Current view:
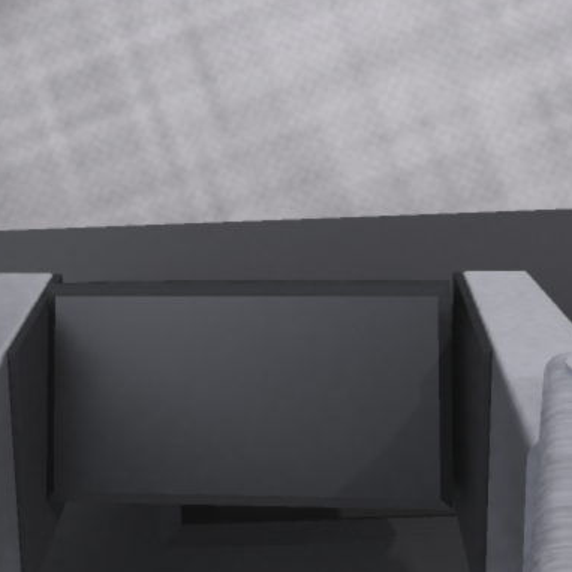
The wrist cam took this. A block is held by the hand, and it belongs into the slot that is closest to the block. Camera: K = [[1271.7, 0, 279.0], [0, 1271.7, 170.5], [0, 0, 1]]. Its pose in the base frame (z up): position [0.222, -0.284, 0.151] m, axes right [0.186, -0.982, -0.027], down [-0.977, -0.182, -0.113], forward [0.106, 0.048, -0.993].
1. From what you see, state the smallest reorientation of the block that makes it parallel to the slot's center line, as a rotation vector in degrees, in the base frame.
[5, 3, 0]

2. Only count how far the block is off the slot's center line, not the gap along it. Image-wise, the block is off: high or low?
High

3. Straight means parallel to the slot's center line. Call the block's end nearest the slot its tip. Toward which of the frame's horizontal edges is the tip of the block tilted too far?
Toward the top edge

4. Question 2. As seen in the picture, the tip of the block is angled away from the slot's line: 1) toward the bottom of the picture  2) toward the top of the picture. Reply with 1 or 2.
2

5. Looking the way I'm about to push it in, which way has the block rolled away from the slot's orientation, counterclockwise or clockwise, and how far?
Clockwise, 2°.

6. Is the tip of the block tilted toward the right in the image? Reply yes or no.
yes

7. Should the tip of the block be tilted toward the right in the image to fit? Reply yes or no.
no

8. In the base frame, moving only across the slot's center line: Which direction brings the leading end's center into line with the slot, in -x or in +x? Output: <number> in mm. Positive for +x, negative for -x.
-4.4

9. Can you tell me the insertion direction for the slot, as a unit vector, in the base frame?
[0.00, 0.00, -1.00]

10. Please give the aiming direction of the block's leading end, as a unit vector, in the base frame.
[0.06, -0.09, -0.99]

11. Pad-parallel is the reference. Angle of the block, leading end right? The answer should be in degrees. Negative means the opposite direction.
+6

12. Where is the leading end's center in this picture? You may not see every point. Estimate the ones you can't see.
[279, 370]

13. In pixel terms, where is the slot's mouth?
[345, 423]

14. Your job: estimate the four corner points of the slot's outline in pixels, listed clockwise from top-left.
[174, 333], [510, 321], [521, 516], [179, 527]

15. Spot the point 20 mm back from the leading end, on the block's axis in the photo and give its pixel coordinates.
[247, 392]

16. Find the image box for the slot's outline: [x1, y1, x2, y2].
[174, 321, 521, 527]

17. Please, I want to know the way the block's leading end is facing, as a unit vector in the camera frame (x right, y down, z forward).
[0.13, 0.07, 0.99]

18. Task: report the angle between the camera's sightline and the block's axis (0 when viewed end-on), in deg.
9°

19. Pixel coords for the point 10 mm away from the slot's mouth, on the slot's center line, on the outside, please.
[348, 433]

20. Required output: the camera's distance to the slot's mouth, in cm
13.1 cm

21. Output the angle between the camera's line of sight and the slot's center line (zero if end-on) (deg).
5°

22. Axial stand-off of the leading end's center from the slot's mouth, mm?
Can't tell exactly from nearly end-on: roughly 5 to 19 mm. A side view would help.

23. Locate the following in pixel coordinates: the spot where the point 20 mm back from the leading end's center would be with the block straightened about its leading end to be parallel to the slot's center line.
[272, 381]

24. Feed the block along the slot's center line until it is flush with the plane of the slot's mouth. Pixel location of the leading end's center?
[282, 366]

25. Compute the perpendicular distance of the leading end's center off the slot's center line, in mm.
8.6 mm
